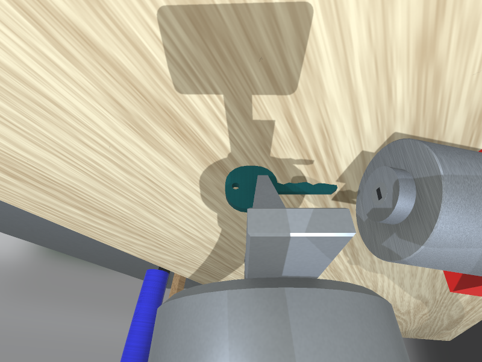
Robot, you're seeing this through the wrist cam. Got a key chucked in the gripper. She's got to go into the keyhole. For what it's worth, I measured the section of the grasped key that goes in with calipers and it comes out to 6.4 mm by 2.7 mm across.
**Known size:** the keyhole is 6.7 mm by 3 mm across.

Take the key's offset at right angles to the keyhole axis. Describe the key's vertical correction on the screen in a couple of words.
Move it up
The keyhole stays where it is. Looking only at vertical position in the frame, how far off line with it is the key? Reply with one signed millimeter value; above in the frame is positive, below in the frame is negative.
-1 mm
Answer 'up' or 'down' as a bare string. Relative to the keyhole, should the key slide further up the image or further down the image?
up
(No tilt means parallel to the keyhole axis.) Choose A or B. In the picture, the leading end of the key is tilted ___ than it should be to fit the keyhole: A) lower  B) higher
B
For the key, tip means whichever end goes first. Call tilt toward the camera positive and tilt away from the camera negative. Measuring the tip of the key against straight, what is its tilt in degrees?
+4°
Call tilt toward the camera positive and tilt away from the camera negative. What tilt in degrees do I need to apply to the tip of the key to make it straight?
-4°
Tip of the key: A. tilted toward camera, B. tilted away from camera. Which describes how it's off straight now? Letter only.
A
